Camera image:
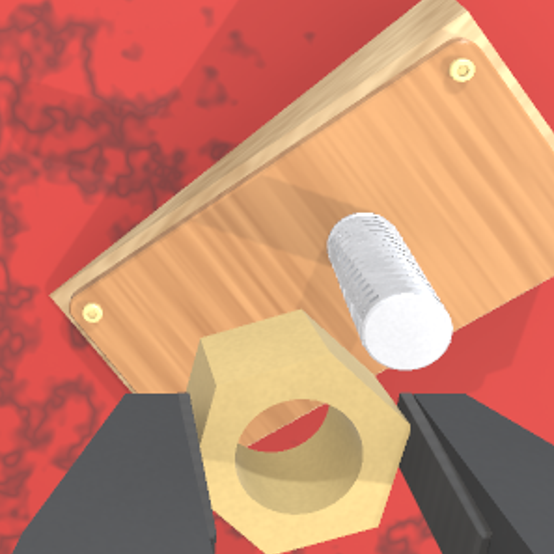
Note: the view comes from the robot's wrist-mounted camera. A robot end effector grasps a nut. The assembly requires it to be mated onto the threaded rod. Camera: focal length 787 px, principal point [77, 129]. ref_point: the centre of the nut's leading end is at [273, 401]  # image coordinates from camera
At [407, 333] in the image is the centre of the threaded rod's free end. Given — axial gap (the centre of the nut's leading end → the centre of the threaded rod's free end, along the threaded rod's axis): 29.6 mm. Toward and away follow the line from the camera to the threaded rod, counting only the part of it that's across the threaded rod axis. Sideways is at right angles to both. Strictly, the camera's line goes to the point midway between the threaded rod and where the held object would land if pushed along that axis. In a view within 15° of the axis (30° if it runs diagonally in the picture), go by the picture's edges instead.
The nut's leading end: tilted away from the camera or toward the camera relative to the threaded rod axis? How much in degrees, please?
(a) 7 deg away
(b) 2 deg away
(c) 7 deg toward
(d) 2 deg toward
b

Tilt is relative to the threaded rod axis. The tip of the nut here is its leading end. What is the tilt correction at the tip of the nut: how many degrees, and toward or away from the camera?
2° toward the camera

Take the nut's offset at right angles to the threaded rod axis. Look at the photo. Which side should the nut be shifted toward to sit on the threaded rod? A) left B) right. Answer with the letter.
B

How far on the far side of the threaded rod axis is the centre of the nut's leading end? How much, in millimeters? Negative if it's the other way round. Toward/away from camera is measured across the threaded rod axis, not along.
-13.6

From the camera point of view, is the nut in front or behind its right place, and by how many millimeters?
In front, 13.6 mm

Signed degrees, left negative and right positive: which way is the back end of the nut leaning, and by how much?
+9°

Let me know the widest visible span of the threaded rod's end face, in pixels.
85 px

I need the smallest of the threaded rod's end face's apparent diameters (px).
72 px

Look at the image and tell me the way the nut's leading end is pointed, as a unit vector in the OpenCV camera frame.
[0.00, -0.19, 0.98]

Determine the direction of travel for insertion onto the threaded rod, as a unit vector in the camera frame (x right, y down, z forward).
[0.14, -0.28, 0.95]

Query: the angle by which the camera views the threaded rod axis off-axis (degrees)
33 deg

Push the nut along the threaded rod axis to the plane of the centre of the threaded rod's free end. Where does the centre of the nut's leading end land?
[256, 301]
